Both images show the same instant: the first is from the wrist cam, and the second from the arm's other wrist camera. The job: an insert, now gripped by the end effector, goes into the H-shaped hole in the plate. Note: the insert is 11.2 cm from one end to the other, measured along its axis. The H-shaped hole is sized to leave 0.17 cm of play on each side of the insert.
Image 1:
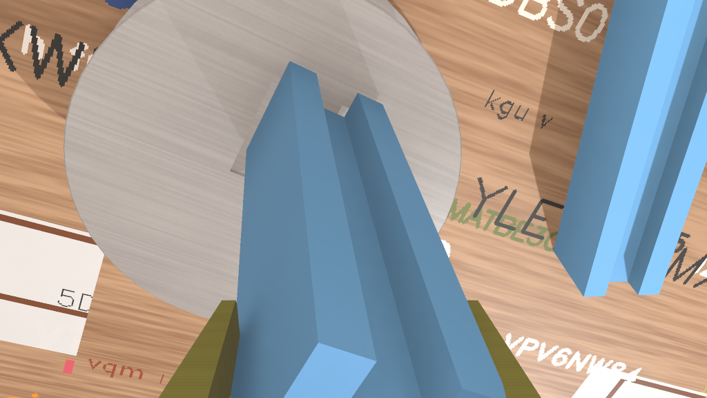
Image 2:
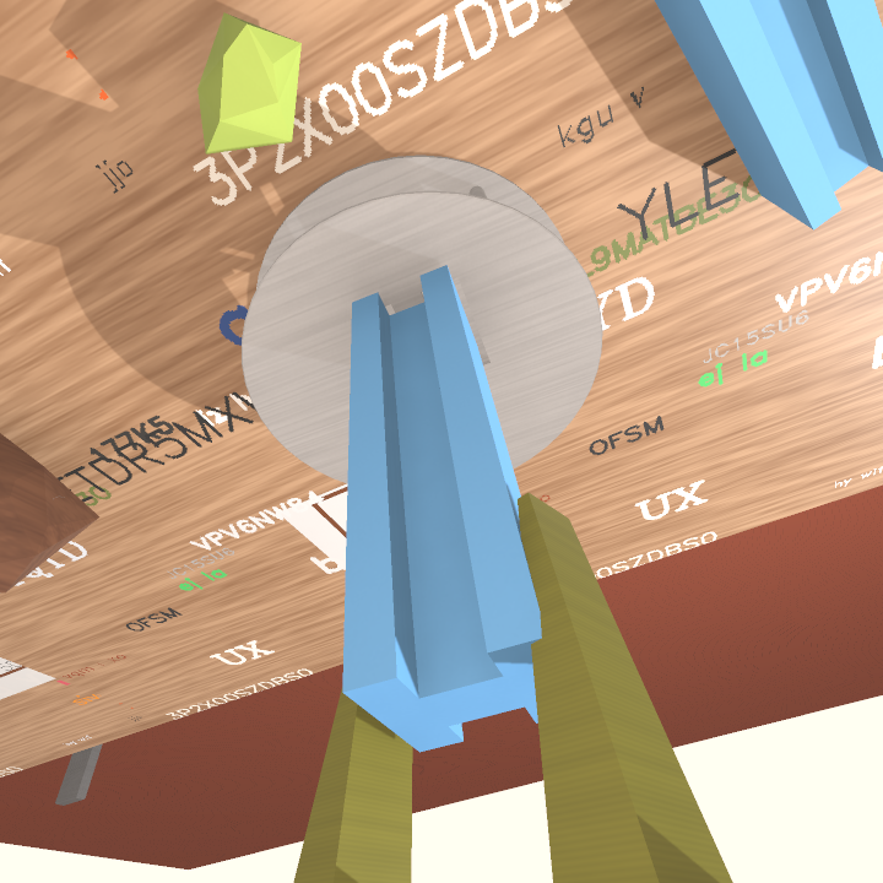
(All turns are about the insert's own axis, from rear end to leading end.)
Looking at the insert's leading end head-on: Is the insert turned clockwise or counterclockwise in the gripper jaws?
counterclockwise
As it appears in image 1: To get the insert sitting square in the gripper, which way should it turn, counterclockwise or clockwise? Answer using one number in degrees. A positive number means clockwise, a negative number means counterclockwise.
-27.8
